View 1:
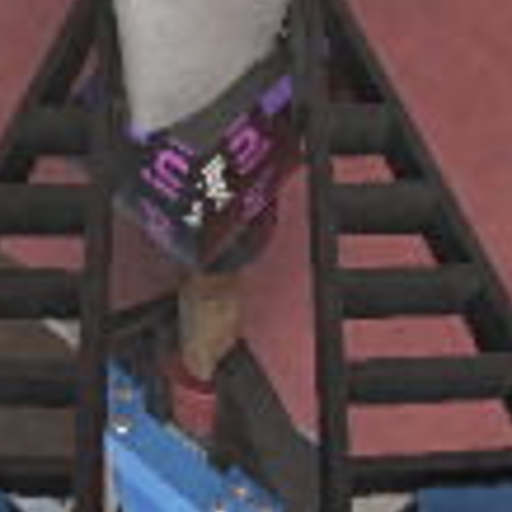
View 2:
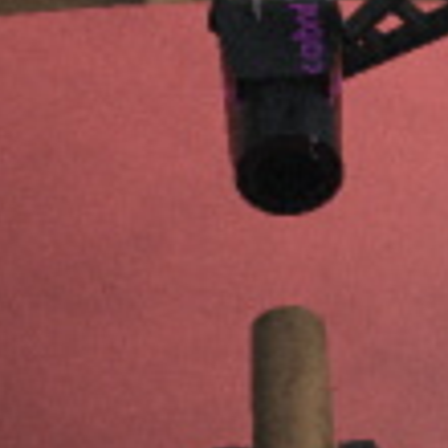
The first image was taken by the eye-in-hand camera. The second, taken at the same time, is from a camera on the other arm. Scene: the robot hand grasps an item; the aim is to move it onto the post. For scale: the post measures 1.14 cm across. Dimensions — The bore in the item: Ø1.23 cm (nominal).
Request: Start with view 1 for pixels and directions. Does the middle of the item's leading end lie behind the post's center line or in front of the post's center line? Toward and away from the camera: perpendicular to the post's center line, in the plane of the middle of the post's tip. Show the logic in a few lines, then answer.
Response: View 1: leading end at [212, 215], post at [210, 280]
View 2: leading end at [289, 176], post at [287, 322]
Let g be the gap along the axis, d the offset away from view 1's camera, and s the offset to the right in view 1
s ≈ 0.1 mm
In view 1 it looks 9.7 mm out along the axis: 0.36 g + 0.93 d = 9.7
In view 2 it looks 25.4 mm out along the axis: 0.73 g - 0.52 d - 0.44 s = 25.4
Solving: g = 33.1 mm, d = -2.4 mm
Answer: In front

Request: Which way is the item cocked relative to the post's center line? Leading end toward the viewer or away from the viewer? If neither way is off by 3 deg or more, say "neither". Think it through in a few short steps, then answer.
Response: Leading end at [212, 215]
50 mm back along its center line: [211, 29]
If it were straight, that would be at [216, 29]
The difference has a component of 0.3 px toward the viewer
At about 7.48 px/mm, that's 0.3 / 7.48 = 0.0 mm
Its rear end leans asin(0.0 / 50) = 0° that way
Answer: neither
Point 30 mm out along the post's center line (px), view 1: [211, 209]
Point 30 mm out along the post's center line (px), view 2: [281, 196]
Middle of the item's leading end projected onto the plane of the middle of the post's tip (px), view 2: [297, 313]
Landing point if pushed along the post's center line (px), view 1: [210, 293]

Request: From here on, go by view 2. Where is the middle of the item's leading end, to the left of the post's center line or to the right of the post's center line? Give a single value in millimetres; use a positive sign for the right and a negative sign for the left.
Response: 1.6

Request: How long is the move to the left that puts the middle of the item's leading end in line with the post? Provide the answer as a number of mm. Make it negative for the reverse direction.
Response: 1.6
